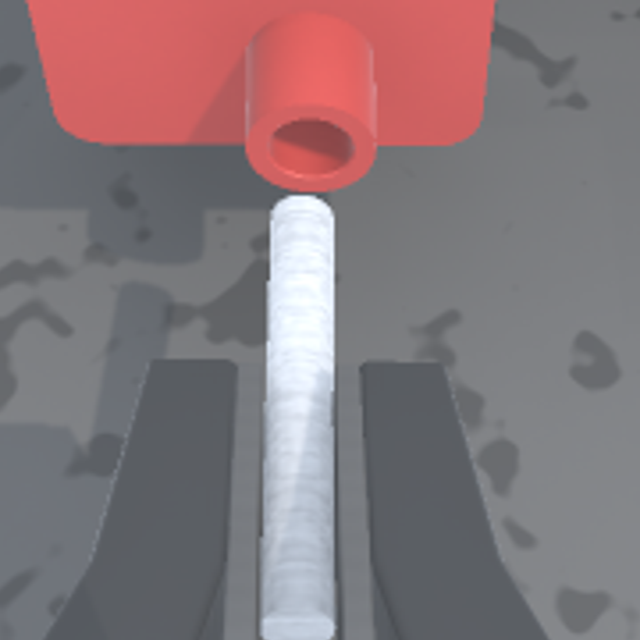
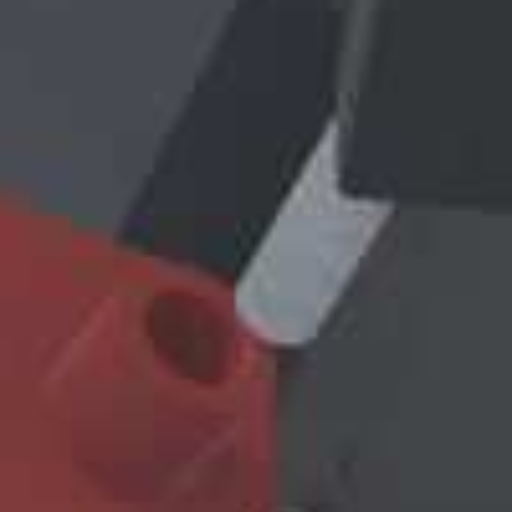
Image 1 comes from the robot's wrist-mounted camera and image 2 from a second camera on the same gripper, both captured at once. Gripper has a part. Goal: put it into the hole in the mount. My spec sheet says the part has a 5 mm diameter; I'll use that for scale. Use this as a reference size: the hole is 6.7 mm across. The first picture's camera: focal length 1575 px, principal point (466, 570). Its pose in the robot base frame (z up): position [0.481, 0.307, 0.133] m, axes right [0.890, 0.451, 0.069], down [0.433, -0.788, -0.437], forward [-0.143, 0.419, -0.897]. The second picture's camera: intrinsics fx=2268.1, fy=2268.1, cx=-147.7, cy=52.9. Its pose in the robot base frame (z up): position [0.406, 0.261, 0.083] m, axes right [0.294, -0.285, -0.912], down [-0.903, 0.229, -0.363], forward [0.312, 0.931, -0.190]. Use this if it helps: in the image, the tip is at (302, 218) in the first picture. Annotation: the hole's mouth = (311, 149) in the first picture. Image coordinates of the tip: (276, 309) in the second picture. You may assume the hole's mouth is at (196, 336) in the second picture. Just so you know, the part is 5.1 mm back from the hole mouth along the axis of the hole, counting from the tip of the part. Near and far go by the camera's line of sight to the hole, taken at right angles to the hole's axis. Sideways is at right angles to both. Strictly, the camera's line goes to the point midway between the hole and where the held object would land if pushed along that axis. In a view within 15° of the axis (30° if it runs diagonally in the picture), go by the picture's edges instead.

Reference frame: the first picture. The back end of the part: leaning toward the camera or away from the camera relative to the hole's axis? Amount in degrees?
toward, 10°
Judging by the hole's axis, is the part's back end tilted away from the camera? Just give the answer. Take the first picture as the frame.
no
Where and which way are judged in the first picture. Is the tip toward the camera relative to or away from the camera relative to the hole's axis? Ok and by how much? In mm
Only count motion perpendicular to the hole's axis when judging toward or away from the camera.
away, 2 mm
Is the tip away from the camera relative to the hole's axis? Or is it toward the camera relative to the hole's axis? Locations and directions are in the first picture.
away
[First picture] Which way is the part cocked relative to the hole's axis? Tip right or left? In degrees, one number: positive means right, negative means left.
1
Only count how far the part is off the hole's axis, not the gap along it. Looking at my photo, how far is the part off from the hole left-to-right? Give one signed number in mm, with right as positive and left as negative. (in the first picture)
-1 mm
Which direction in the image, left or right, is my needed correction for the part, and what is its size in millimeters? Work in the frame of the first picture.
Right, 1 mm
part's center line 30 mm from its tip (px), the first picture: (298, 518)
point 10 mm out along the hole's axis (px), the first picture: (311, 251)
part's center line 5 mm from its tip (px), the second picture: (309, 253)
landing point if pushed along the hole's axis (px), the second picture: (231, 360)
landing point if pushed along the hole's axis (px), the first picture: (302, 168)
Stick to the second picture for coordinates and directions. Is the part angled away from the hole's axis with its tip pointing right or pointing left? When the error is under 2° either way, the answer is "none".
right
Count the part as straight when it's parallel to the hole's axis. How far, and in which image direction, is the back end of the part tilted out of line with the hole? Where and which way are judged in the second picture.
8° to the left
